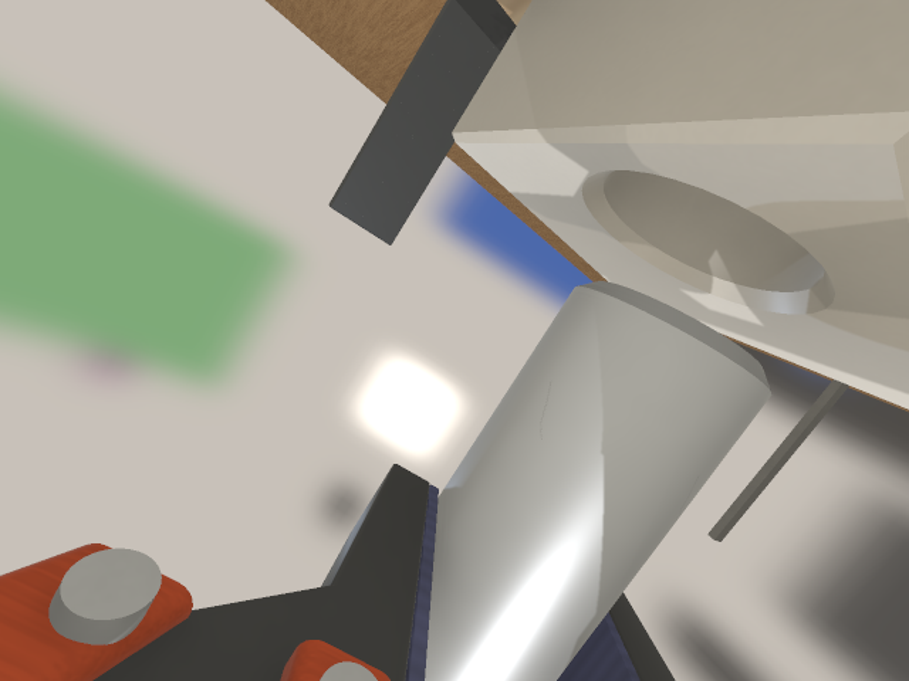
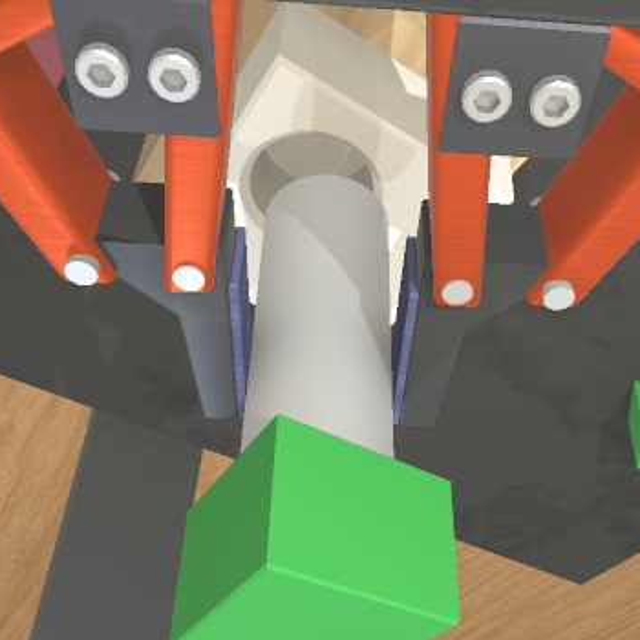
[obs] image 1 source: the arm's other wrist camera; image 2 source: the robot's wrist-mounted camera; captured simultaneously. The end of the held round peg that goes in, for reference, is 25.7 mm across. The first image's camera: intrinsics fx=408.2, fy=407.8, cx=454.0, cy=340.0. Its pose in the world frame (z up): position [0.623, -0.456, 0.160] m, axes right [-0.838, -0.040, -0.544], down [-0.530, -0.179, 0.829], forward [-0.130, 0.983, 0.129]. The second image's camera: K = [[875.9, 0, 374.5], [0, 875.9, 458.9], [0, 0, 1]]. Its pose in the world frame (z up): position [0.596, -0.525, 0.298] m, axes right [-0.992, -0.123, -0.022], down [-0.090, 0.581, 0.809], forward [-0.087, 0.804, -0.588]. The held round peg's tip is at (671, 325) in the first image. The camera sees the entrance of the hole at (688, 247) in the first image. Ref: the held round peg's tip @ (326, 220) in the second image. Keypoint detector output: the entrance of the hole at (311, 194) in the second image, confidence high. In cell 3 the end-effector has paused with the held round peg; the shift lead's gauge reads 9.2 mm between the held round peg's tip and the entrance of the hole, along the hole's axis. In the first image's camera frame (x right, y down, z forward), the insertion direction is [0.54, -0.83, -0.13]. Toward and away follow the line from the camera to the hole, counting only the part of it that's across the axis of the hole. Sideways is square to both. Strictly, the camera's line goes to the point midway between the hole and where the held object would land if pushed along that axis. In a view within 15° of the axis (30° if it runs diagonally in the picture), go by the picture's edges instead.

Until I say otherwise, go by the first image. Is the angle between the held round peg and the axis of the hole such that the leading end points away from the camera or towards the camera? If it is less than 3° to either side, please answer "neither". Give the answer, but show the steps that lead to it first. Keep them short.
If it were straight, the held round peg would be seen about 80° from end-on
It's seen about 81° from end-on
Its rear end leans 81 - 80 = 1° away from the camera, so its leading end points towards the camera
=> neither

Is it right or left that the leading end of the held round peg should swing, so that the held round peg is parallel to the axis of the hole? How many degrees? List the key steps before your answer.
Leading end at (671, 325)
50 mm back along its center line: (466, 619)
If it were straight, that would be at (458, 614)
The difference has a component of 9.8 px right
At about 7.61 px/mm, that's 9.8 / 7.61 = 1.3 mm
Its rear end leans asin(1.3 / 50) = 1° that way, so its leading end points left
=> right, 1°

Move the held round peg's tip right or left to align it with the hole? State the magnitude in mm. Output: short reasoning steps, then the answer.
Leading end at (671, 325), hole at (688, 247)
Gap along the axis ≈ 9.2 mm
Pushed straight in, it lands at (716, 263)
Its miss has a component of 32.7 px right
Scale that way ≈ 8.6 px/mm
Offset = 32.7 / 8.6 = 3.8 mm
=> left, 3.8 mm
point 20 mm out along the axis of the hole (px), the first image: (595, 376)
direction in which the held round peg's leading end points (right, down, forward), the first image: [0.52, -0.84, -0.13]
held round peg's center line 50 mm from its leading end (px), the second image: (319, 406)
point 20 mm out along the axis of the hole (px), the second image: (304, 256)
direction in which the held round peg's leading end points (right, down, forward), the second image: [-0.01, -0.81, 0.59]
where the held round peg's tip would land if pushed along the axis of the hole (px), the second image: (329, 193)

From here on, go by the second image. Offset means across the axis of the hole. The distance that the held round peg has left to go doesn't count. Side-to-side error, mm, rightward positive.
3.8 mm

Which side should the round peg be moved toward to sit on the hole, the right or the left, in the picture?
left
